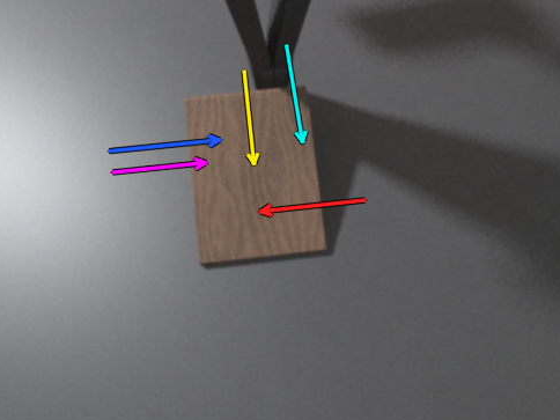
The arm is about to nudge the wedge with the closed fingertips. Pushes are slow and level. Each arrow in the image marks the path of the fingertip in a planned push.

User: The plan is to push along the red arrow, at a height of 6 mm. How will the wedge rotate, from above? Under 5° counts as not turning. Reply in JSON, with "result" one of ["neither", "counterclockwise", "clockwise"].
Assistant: {"result": "clockwise"}

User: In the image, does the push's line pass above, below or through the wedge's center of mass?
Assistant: Below it

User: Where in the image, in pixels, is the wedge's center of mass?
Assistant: (253, 160)

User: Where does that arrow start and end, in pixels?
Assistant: From (364, 200) to (261, 211)
